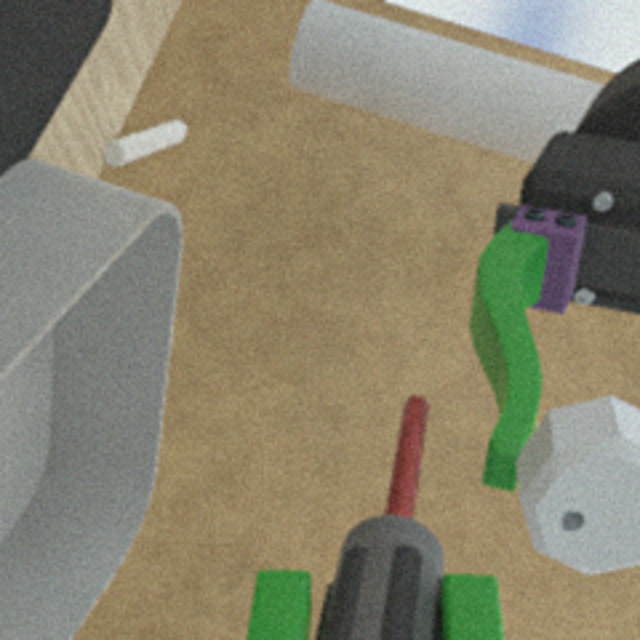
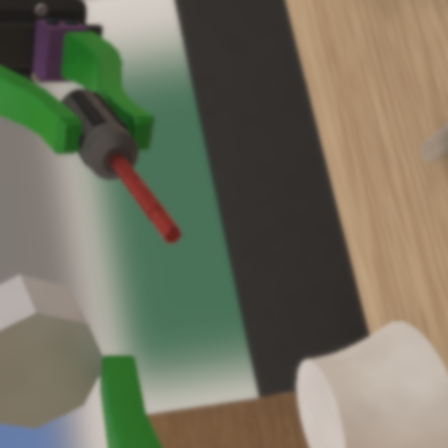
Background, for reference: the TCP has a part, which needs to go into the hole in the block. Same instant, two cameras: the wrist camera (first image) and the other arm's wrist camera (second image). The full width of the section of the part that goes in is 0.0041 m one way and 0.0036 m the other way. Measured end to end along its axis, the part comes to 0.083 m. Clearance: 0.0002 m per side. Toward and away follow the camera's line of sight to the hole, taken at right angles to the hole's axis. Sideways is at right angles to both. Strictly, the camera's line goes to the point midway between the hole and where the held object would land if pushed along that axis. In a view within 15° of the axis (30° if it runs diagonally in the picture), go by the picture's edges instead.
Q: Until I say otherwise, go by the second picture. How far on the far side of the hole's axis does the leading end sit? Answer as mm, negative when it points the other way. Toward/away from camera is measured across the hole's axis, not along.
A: -2.8
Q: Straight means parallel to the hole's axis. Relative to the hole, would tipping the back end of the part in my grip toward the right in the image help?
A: No
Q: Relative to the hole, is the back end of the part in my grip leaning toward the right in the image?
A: Yes
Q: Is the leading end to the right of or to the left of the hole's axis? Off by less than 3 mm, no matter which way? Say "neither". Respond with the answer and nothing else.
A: Right
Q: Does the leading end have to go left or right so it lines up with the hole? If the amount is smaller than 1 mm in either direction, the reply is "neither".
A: Left
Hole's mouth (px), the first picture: (572, 521)
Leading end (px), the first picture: (416, 404)
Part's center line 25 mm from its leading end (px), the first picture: (404, 484)
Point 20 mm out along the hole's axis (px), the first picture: (583, 593)
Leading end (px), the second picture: (173, 236)
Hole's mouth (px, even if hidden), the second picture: (41, 331)
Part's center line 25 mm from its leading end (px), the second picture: (136, 186)
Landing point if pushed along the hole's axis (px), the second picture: (174, 237)
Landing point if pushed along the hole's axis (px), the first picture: (416, 403)
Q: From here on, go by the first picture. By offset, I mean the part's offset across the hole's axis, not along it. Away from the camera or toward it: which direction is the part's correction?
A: Away from the camera.
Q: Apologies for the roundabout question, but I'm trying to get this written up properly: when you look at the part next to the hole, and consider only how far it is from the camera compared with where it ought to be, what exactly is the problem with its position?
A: It's too close to the camera
